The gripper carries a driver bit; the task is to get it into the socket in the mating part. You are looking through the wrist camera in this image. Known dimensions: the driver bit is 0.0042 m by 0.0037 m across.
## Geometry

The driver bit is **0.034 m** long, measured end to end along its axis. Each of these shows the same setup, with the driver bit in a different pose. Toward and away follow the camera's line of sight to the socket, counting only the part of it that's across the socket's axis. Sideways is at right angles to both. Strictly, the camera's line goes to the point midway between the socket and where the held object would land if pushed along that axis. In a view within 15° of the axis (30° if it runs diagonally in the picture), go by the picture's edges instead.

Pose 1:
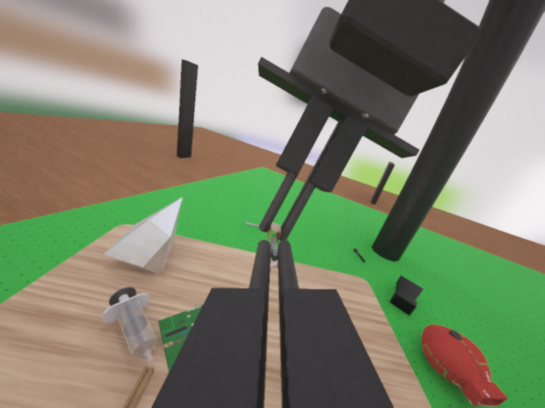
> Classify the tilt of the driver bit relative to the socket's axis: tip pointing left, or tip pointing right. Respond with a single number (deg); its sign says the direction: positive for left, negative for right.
1.5

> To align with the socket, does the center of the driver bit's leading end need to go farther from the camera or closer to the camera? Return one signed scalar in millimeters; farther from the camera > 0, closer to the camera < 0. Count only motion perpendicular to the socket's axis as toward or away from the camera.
-0.5

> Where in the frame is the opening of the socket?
[273, 236]

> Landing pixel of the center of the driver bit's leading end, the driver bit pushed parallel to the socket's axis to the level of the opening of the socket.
[272, 237]

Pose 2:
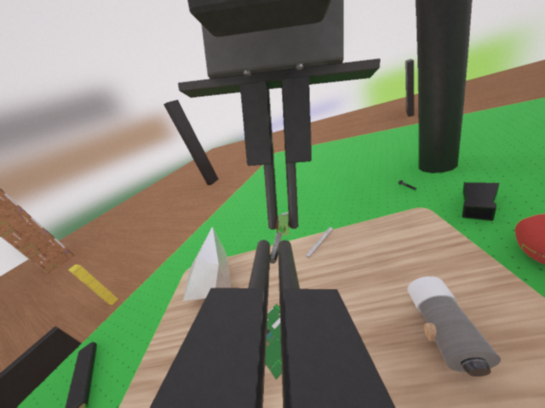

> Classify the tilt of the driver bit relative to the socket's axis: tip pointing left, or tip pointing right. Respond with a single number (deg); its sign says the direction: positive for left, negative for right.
-2.4

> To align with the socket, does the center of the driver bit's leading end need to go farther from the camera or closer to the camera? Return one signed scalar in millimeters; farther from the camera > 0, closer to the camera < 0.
-0.5

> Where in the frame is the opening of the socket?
[282, 230]

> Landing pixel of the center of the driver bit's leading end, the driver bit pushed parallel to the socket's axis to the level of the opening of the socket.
[279, 230]

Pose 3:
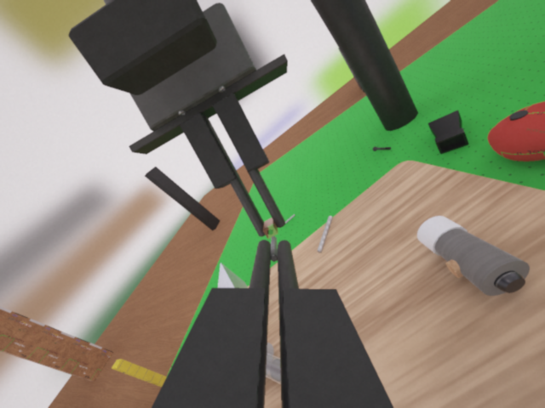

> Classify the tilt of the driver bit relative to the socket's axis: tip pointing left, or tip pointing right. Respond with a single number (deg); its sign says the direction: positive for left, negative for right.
0.5

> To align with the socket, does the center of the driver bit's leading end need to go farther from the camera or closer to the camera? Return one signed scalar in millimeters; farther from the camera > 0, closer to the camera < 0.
-1.1

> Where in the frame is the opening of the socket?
[270, 232]

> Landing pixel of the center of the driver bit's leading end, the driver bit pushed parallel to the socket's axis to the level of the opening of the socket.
[273, 233]

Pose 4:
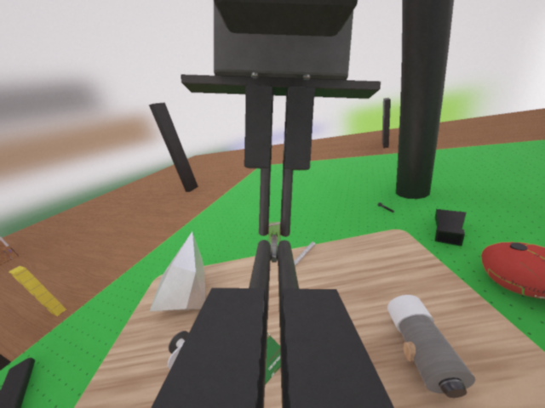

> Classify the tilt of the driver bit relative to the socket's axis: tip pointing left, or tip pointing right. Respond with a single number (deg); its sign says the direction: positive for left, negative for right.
0.0

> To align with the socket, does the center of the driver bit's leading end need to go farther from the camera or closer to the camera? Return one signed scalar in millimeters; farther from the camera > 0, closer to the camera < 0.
0.0

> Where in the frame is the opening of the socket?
[274, 236]

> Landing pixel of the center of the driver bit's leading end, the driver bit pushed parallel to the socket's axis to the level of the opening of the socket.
[274, 236]

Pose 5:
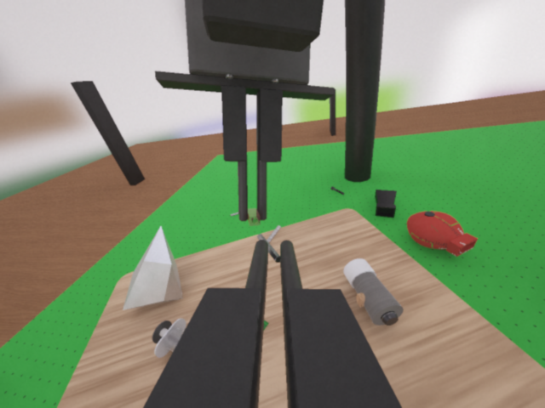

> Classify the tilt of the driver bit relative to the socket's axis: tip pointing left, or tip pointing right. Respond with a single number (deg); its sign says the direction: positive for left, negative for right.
8.8

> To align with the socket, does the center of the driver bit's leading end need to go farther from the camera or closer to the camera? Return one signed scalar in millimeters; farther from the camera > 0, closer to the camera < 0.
-1.9

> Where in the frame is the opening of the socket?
[254, 221]

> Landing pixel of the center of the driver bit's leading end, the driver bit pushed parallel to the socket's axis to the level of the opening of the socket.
[254, 223]

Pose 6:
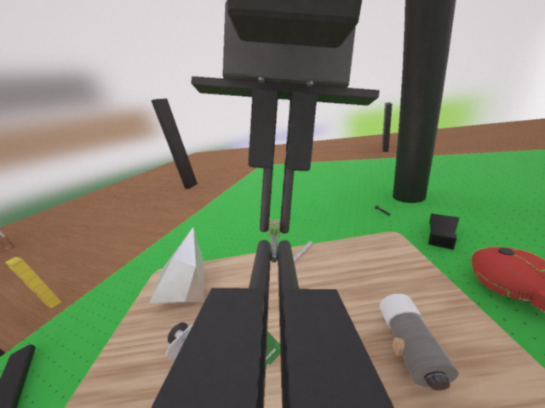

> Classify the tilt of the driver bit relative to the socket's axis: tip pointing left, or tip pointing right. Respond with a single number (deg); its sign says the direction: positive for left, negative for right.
0.0

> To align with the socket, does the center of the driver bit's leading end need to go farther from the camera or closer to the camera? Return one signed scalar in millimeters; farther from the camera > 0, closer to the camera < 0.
0.2

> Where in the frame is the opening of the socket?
[274, 233]

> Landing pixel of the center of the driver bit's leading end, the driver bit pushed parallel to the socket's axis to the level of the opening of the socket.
[274, 232]

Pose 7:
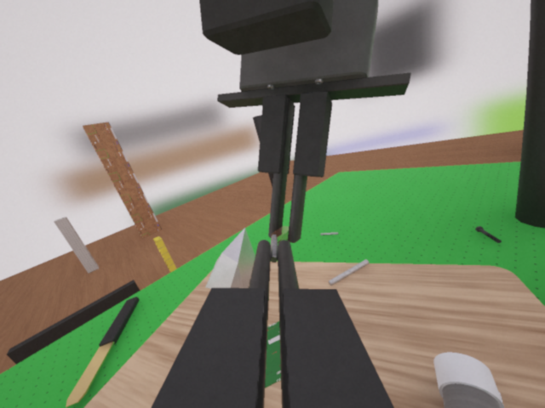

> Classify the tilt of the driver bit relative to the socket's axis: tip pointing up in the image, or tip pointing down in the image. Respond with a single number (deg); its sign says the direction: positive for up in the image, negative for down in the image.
17.1

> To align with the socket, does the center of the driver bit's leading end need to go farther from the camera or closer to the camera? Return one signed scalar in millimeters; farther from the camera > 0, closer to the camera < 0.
2.3

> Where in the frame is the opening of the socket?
[276, 240]

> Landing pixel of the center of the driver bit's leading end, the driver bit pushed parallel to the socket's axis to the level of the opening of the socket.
[276, 235]

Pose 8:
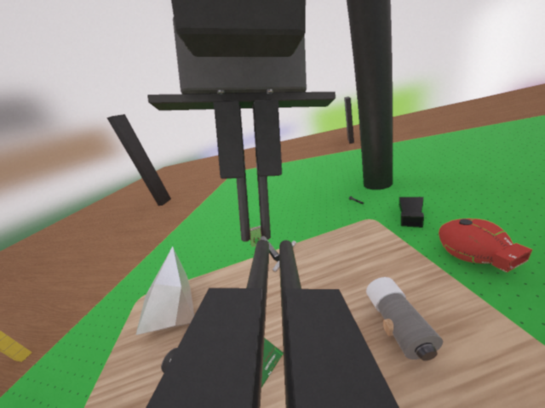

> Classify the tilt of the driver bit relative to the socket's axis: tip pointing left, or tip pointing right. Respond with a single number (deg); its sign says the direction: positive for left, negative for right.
9.7

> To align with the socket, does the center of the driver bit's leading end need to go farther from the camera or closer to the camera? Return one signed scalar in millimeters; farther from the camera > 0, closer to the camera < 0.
4.6

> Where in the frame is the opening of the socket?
[256, 241]

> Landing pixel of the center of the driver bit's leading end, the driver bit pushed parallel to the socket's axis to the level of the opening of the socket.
[262, 234]
